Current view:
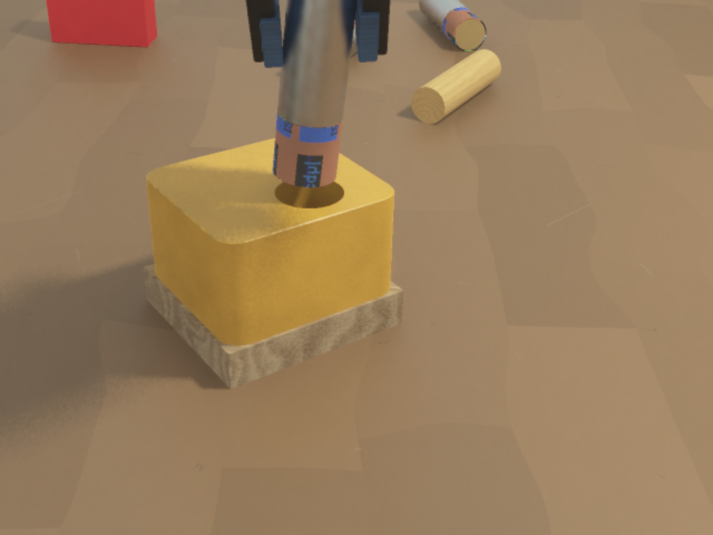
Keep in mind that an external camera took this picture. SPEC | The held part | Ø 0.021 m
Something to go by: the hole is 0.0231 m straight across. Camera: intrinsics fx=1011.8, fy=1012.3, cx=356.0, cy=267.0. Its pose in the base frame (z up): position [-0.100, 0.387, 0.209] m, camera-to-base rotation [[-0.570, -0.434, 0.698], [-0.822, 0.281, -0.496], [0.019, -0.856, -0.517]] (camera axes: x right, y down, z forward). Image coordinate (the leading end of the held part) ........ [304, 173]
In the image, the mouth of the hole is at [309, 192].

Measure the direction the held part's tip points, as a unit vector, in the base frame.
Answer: [0.05, 0.08, -1.00]
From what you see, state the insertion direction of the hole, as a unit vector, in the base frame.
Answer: [0.00, 0.00, -1.00]
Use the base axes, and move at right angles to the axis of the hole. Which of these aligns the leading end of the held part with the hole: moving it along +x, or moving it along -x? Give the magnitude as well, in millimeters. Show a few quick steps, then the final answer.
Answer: Move right ≈ 1.6 mm, along [-0.53, -0.85, 0.00]
Move to the far side ≈ -1.3 mm, along [0.85, -0.53, 0.00]
x: 1.6 × -0.53 + -1.3 × 0.85 = -2.0 mm
Final answer: 2.0 mm -x
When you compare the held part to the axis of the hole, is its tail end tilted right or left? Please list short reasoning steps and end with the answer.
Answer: Tip at [304, 173]
50 mm back along its center line: [319, 24]
If it were straight, that would be at [303, 23]
The difference has a component of 16.3 px right
At about 3.32 px/mm, that's 16.3 / 3.32 = 4.9 mm
Its tail end leans asin(4.9 / 50) = 6° that way, so its tip points left
Final answer: right
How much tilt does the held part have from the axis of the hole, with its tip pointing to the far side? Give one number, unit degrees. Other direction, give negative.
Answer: 0
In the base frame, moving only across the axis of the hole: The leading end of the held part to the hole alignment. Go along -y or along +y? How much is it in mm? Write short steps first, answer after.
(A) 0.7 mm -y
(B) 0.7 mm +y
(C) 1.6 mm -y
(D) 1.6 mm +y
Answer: Move right ≈ 1.6 mm, along [-0.53, -0.85, 0.00]
Move to the far side ≈ -1.3 mm, along [0.85, -0.53, 0.00]
y: 1.6 × -0.85 + -1.3 × -0.53 = -0.7 mm
Final answer: A
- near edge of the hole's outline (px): [309, 208]
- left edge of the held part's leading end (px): [272, 170]
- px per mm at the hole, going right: 3.0
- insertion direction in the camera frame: [-0.02, 0.86, 0.52]
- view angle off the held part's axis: 64°
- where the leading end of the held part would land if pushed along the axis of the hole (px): [304, 190]
